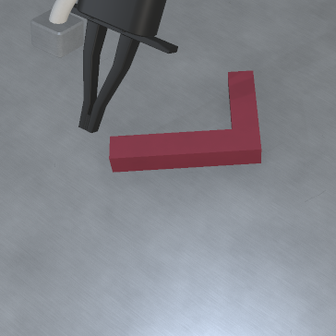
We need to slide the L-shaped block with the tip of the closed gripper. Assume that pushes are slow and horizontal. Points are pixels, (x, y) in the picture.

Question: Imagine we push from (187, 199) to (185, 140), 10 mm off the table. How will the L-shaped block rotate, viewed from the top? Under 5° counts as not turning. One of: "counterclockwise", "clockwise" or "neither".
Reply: clockwise
